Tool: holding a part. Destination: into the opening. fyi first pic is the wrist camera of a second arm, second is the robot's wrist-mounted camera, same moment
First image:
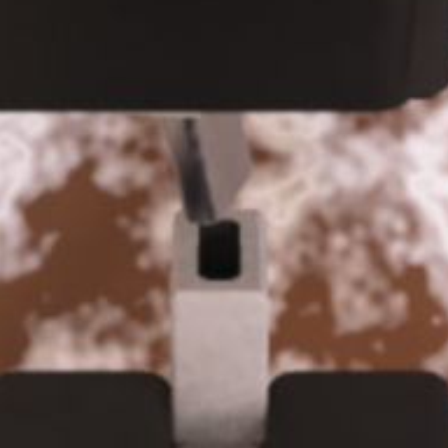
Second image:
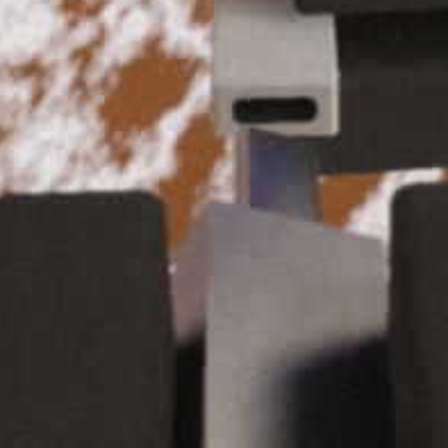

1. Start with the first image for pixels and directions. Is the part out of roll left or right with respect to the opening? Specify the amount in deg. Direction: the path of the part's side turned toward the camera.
Left, 23°

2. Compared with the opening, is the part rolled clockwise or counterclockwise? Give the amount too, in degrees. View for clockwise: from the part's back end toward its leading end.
Clockwise, 23°

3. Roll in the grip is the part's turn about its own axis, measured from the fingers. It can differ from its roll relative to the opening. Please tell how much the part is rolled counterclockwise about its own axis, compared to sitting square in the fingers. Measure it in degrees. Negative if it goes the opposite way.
-23

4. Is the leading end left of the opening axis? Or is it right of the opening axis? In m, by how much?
0.000 m

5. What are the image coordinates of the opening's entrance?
(219,248)

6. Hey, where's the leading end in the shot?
(219,195)

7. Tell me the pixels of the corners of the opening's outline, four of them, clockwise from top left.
(198,218), (240,218), (241,280), (196,280)

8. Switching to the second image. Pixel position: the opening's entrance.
(274,110)

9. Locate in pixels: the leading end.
(275,142)

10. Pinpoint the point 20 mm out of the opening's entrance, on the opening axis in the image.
(280,344)

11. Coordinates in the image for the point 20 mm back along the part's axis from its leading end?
(283,432)

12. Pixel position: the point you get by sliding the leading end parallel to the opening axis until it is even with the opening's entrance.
(274,110)

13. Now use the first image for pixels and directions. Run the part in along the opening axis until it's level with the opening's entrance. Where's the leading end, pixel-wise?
(219,248)
